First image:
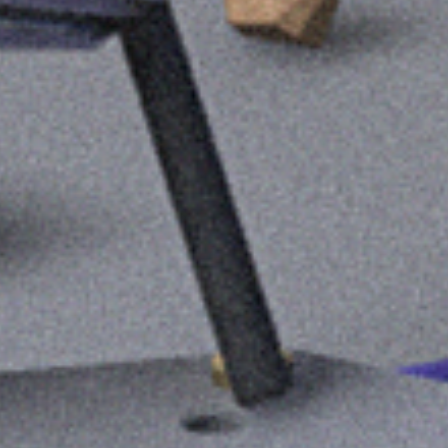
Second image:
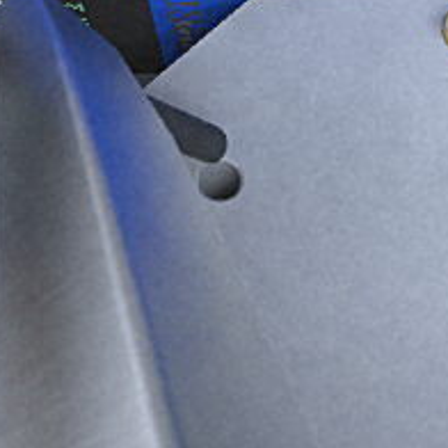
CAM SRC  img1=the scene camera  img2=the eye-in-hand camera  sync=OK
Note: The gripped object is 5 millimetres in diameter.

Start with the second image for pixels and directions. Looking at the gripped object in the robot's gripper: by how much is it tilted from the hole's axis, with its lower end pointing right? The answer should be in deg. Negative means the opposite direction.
+26

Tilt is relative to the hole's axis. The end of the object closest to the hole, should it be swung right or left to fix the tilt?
It should be swung left.

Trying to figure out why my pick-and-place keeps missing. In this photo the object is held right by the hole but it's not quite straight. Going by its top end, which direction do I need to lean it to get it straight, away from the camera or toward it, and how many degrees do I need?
Away from the camera, 10°

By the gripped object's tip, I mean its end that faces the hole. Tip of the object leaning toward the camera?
No

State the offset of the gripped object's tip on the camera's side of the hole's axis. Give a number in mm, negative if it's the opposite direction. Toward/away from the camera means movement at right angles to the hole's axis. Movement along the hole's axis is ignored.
-4.2

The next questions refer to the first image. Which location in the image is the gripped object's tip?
[266, 400]

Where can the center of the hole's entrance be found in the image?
[218, 420]

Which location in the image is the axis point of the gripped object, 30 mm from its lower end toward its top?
[157, 61]

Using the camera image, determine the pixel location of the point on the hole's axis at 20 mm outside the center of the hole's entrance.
[212, 187]

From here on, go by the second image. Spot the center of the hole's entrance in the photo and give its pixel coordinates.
[219, 178]

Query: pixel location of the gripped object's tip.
[212, 145]

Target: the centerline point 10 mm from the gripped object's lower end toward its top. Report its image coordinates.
[171, 127]

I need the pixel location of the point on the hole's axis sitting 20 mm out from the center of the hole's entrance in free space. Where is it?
[201, 96]

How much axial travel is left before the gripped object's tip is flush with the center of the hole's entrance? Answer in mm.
1.1 mm

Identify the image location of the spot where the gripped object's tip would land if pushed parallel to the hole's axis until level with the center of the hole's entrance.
[213, 149]

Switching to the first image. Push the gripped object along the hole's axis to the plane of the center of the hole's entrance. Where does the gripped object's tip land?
[267, 412]

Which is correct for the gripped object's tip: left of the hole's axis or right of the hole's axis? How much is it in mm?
right, 4.0 mm

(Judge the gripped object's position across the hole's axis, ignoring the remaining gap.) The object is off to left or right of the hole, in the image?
Right

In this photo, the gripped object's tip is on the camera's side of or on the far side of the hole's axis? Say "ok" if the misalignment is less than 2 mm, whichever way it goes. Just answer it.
ok

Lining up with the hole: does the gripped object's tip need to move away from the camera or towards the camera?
towards
